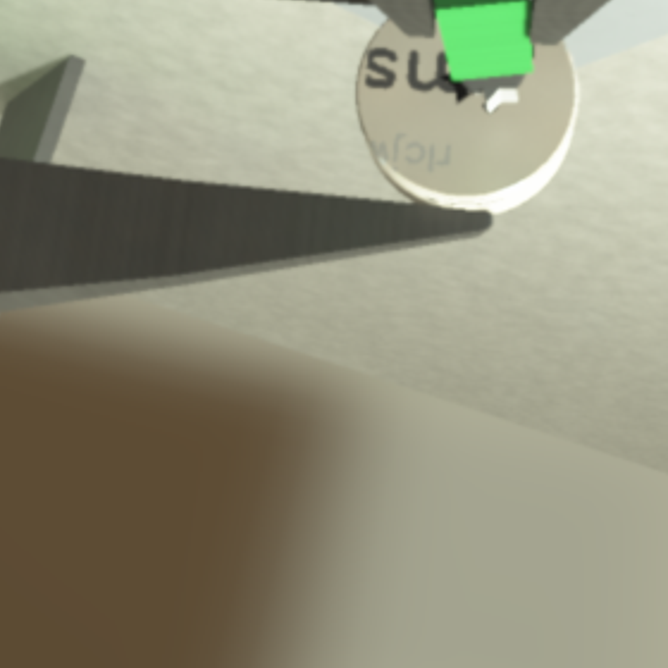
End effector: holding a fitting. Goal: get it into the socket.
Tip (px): (494, 89)
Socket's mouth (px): (467, 78)
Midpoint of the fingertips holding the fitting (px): (483, 18)
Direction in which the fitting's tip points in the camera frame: [0.07, 0.25, 0.96]
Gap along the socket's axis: 9.6 mm
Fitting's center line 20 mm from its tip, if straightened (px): (496, 54)
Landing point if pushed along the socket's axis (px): (494, 103)
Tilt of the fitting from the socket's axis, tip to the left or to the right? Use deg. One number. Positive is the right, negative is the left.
3
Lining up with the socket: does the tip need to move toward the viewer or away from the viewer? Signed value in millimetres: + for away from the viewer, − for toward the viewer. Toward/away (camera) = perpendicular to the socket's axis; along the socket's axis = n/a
4.7
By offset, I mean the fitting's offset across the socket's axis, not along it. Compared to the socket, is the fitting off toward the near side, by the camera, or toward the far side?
Toward the near side, 4.7 mm.
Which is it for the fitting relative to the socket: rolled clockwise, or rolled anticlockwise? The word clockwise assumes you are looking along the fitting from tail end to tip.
Anticlockwise
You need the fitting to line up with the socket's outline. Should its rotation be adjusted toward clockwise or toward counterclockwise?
It should be adjusted toward clockwise.
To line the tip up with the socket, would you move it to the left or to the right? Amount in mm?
4.9 mm left
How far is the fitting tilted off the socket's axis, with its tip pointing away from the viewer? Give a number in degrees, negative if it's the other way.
1
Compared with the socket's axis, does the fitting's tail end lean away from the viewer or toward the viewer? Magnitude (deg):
1 degree toward
